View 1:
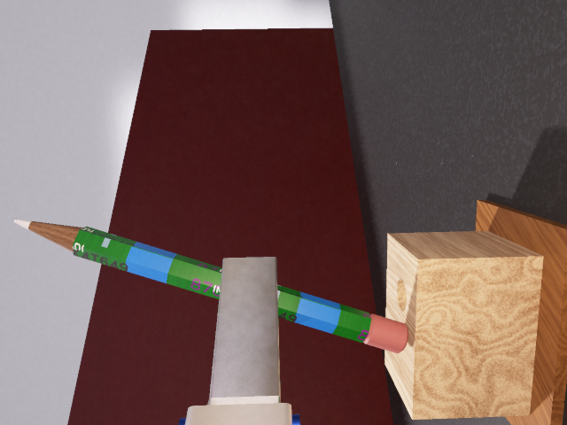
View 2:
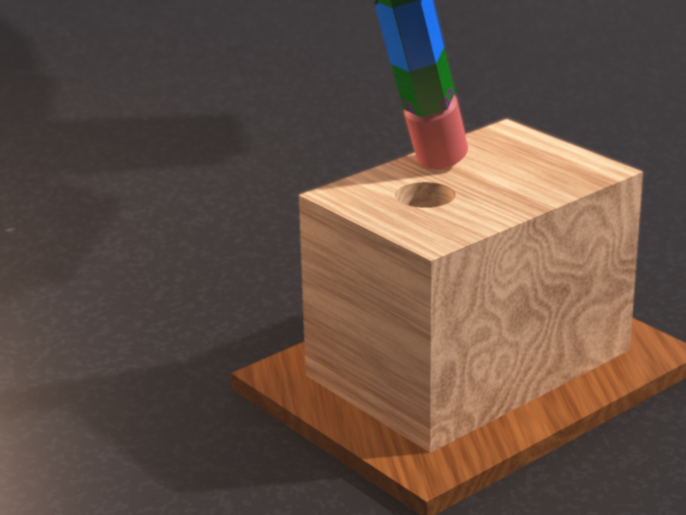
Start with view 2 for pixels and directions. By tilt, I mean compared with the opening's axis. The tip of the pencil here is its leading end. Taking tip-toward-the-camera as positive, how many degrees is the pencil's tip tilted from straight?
-15 degrees
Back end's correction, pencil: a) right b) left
a
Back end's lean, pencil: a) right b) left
b
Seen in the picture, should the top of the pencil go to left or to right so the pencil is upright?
right
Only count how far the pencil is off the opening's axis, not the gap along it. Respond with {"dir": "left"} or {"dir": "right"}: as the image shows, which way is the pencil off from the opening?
{"dir": "right"}
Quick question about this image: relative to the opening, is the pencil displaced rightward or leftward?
It's displaced rightward.
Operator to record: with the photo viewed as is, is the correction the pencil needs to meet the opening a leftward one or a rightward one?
Leftward
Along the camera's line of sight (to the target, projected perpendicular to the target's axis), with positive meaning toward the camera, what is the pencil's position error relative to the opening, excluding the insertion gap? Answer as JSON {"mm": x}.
{"mm": -14}
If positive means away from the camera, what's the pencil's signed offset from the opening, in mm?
+14 mm
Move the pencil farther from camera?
No
